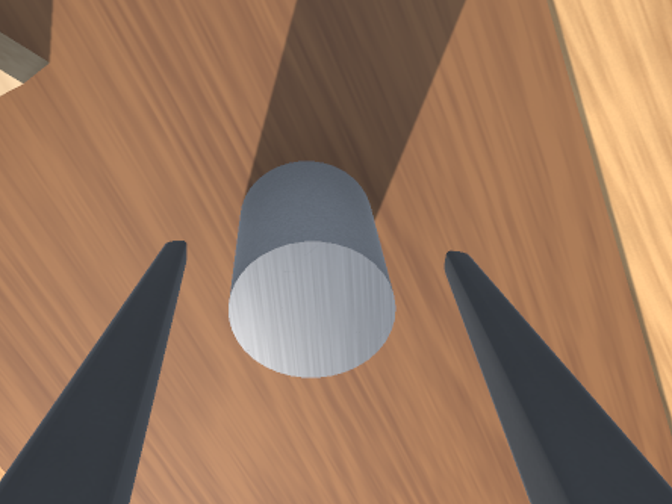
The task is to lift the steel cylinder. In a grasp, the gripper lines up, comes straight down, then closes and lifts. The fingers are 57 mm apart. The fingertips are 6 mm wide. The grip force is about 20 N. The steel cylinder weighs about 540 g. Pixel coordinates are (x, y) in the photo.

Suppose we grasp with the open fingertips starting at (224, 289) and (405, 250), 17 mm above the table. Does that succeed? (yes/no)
yes
